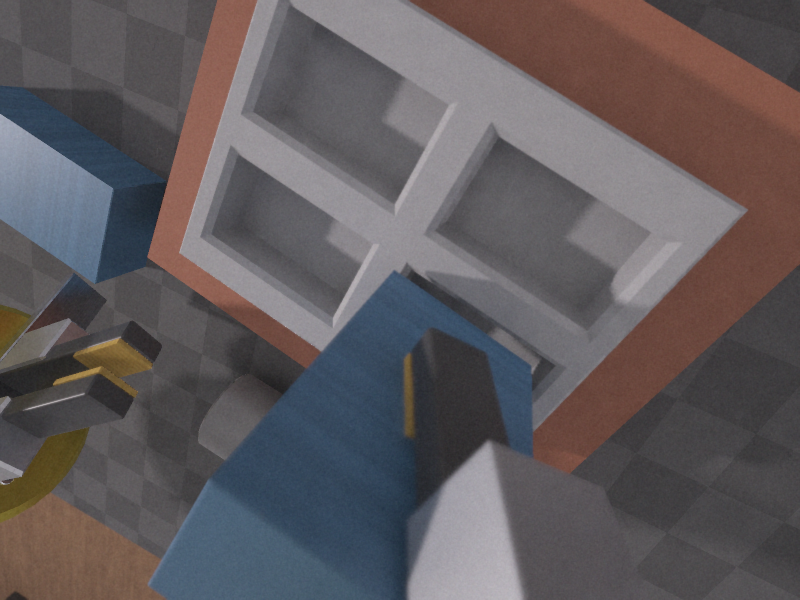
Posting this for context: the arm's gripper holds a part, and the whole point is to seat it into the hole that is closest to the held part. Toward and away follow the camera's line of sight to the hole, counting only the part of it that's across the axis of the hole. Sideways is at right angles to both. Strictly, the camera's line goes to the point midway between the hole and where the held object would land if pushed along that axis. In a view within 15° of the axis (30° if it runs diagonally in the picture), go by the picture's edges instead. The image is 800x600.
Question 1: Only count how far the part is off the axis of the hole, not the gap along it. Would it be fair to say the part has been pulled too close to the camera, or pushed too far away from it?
pulled
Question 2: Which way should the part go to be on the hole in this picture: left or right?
right
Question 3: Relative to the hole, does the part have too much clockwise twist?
Yes.
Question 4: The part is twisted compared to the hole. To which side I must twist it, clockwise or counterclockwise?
Counterclockwise
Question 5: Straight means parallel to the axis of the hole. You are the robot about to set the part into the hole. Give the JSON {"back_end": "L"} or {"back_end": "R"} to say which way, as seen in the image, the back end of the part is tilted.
{"back_end": "R"}
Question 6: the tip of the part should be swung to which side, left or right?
right
